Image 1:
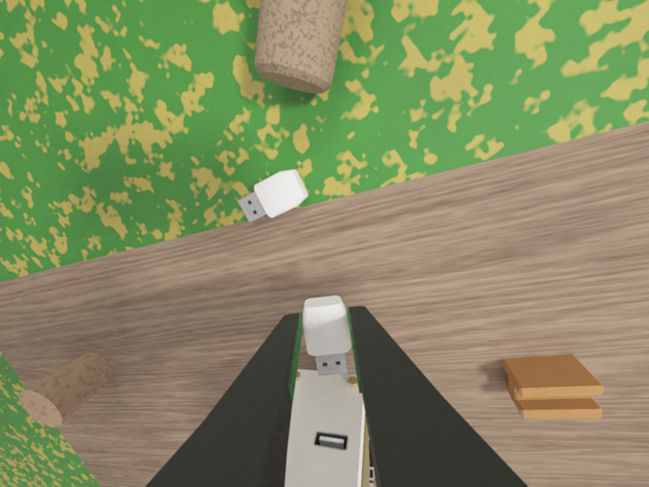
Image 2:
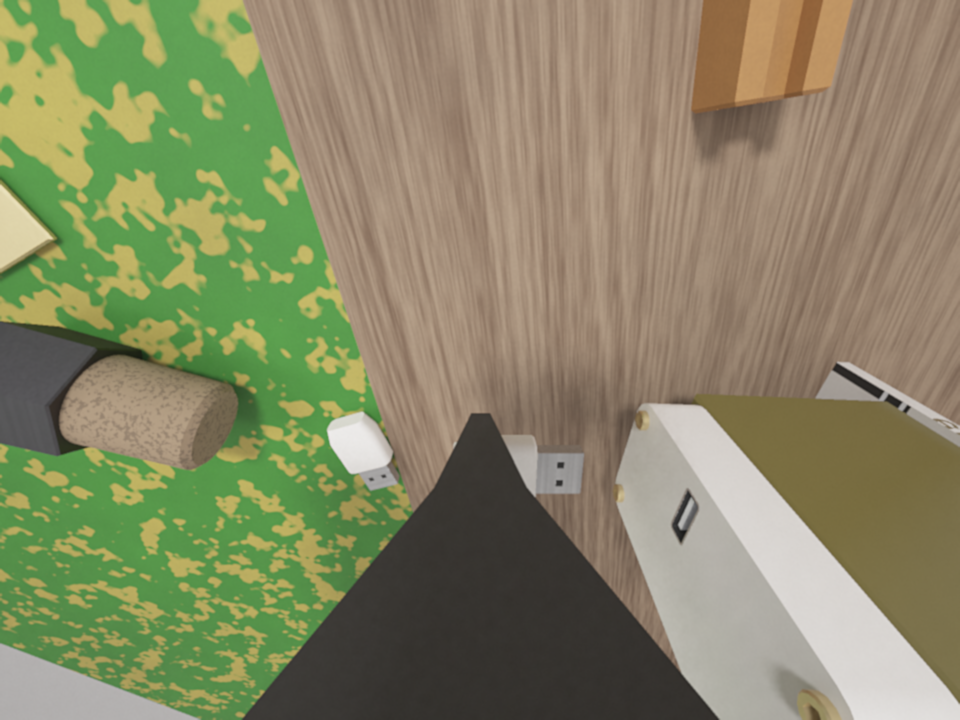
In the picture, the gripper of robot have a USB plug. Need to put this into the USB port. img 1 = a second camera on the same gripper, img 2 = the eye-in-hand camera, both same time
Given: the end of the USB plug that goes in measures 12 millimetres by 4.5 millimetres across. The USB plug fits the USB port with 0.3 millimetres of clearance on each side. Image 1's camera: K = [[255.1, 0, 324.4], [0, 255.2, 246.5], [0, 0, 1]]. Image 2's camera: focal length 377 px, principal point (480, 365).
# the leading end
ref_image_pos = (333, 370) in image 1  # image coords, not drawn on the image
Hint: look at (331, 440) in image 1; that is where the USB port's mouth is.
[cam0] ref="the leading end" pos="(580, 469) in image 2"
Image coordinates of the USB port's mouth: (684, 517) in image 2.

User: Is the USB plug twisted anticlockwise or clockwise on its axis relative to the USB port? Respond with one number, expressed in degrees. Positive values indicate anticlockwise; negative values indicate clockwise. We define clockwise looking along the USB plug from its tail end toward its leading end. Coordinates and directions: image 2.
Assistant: 11.5

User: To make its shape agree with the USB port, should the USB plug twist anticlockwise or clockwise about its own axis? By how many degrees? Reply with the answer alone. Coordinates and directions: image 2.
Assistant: 11.5° clockwise

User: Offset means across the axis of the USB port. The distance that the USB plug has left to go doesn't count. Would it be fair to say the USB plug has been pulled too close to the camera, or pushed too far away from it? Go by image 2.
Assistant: pushed

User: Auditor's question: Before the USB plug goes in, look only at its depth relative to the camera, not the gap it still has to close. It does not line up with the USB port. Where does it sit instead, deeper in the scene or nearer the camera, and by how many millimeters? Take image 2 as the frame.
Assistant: Deeper in the scene, 9.5 mm

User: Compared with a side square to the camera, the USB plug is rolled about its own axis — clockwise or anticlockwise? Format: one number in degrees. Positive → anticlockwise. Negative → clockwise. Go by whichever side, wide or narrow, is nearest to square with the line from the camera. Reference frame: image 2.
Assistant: -33.5

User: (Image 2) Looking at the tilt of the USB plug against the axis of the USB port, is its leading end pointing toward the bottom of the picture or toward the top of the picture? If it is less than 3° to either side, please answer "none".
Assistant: none

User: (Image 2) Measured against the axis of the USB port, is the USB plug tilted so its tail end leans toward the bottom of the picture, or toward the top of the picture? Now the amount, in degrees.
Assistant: 1.9° down

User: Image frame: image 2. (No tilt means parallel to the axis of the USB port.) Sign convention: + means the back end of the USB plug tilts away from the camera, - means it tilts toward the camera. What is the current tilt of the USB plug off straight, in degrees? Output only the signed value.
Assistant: +2.0
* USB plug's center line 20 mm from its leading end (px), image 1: (326, 330)
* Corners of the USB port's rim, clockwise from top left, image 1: (316, 431), (347, 436), (346, 449), (313, 444)
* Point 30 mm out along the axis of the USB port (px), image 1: (324, 380)
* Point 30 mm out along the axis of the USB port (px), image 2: (554, 512)
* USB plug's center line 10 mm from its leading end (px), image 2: (541, 469)
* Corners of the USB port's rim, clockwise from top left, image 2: (687, 489), (699, 507), (681, 544), (671, 525)
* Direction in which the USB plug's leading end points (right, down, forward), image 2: [1.00, 0.00, 0.00]
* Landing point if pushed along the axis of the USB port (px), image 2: (659, 471)
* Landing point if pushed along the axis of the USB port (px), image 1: (336, 407)

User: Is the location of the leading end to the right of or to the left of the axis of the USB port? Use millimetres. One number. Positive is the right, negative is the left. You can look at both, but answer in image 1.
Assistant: 3.6
